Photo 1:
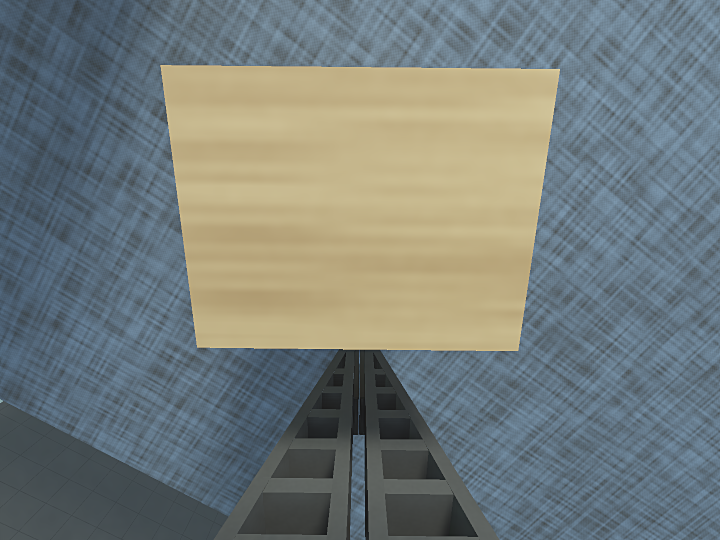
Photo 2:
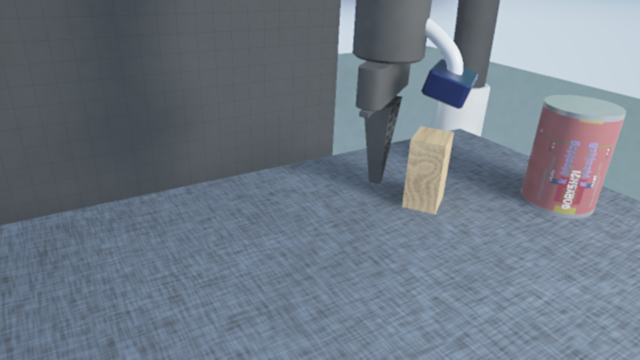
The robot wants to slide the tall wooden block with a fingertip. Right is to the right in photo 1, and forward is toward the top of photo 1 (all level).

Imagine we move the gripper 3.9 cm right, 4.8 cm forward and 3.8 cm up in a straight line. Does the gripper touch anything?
Yes.
